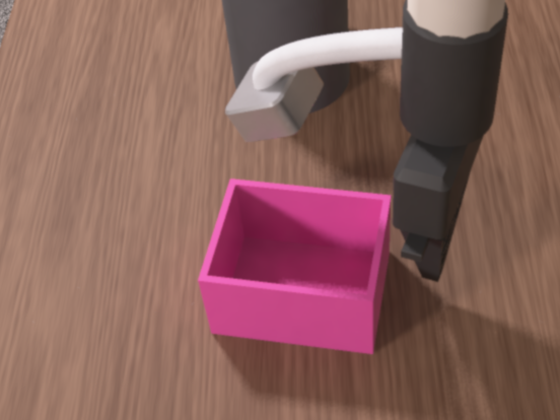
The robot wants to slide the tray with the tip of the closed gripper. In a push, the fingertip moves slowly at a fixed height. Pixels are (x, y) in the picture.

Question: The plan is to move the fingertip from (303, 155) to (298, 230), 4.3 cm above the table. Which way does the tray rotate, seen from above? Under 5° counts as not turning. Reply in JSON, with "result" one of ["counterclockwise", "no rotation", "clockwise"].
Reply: {"result": "no rotation"}
